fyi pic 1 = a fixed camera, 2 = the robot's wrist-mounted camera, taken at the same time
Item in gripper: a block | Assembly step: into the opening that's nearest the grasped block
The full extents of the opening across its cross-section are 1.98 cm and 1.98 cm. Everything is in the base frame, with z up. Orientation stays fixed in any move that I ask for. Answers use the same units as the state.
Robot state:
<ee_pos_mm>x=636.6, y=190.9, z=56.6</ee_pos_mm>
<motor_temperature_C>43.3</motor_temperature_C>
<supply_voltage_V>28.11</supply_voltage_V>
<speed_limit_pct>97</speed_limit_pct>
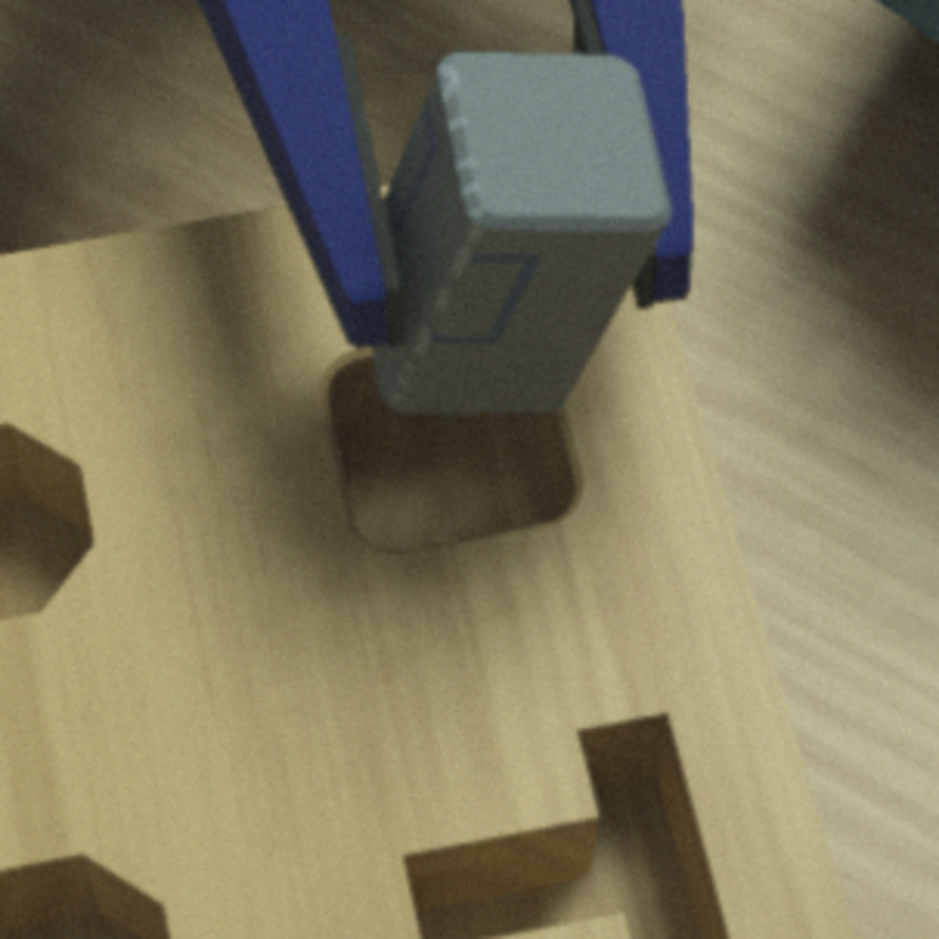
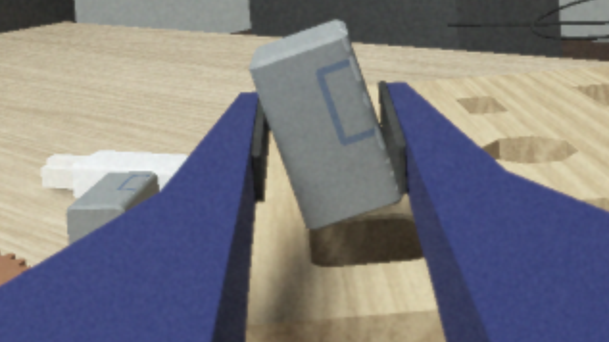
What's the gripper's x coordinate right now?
636.6 mm
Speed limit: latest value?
97%
